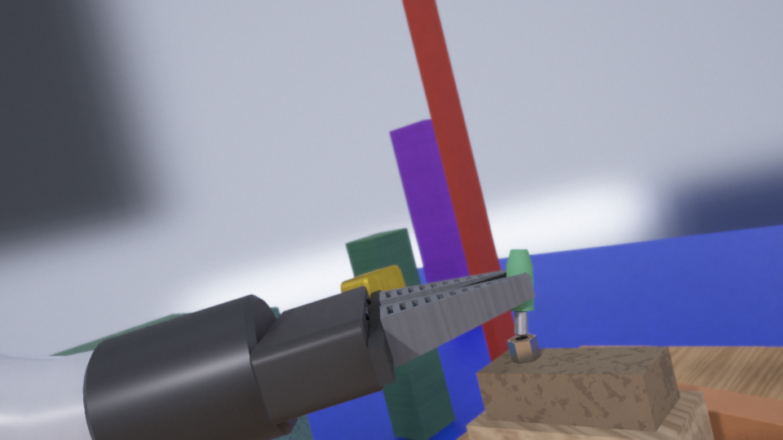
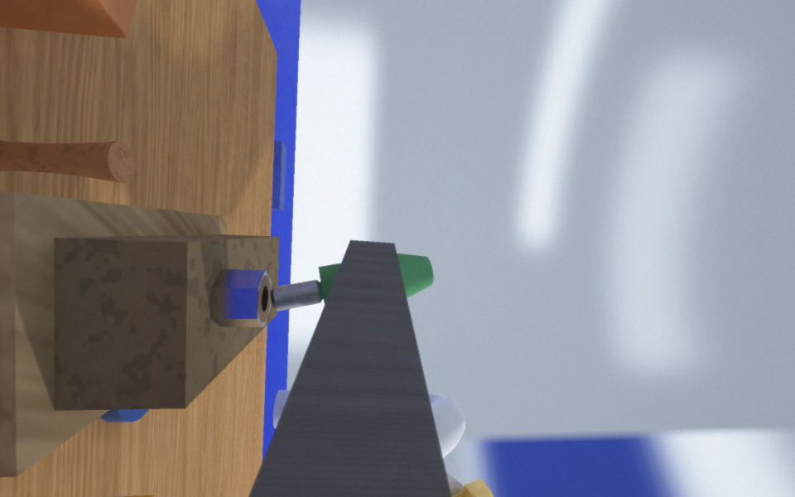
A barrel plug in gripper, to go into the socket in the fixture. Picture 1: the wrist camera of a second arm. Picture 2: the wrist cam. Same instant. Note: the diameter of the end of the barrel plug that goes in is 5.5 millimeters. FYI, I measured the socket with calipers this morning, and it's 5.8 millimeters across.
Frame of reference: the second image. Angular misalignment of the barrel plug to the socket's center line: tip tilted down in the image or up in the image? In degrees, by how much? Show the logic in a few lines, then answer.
Tip at [272, 299]
30 mm back along its center line: [401, 275]
If it were straight, that would be at [405, 302]
The difference has a component of 26.4 px up in the image
At about 4.25 px/mm, that's 26.4 / 4.25 = 6.2 mm
Its back end leans asin(6.2 / 30) = 12° that way, so its tip points down in the image
Answer: Down, 12°

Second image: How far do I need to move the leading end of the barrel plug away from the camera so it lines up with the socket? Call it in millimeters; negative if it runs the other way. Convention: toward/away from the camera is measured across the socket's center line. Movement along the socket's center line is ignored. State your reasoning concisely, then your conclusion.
The second image: tip at [272, 299], socket at [264, 298]
The first image: tip at [521, 335], socket at [521, 338]
Let g be the gap along the axis, d the offset away from the second image's camera, and s the offset downward in the second image
s ≈ 0.2 mm
In the second image it looks 1.6 mm out along the axis: 0.97 g + 0.24 d = 1.6
In the first image it looks 0.3 mm across the axis (right is positive): 0.72 d - 0.69 s = 0.3
Solving: g = 1.5 mm, d = 0.6 mm
Answer: -0.6

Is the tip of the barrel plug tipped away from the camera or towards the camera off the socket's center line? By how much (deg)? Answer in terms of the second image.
Towards, 5°

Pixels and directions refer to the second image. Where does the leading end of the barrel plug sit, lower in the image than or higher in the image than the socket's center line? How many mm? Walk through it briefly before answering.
Tip at [272, 299], socket at [264, 298]
Gap along the axis ≈ 1.5 mm
Pushed straight in, it lands at [265, 299]
Its miss has a component of 0.9 px down in the image
Scale that way ≈ 4.58 px/mm
Offset = 0.9 / 4.58 = 0.2 mm
Answer: Lower, 0.2 mm
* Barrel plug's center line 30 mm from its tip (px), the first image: [519, 265]
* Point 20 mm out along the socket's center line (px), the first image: [510, 293]
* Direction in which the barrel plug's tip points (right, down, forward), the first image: [0.03, 1.00, -0.01]
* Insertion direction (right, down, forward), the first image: [0.24, 0.97, 0.05]
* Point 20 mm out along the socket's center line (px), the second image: [356, 300]
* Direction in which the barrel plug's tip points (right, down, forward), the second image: [-0.96, 0.16, -0.23]
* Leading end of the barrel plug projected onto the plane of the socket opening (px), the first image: [522, 338]

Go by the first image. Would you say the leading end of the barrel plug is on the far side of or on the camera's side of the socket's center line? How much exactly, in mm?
Camera's side, 0.5 mm

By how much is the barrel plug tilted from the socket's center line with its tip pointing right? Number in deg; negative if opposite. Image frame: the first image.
-12

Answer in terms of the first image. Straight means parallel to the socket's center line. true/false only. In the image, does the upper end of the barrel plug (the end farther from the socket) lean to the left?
false
